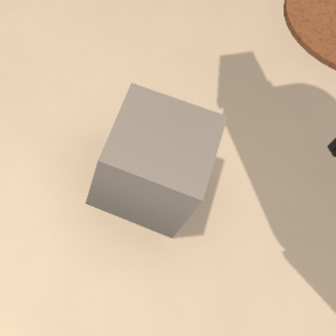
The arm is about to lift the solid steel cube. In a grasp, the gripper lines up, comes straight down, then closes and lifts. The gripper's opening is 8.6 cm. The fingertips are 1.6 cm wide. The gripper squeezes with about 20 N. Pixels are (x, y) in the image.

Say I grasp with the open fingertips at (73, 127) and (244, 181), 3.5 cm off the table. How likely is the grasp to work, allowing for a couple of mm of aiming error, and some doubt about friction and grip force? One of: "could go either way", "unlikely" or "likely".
likely
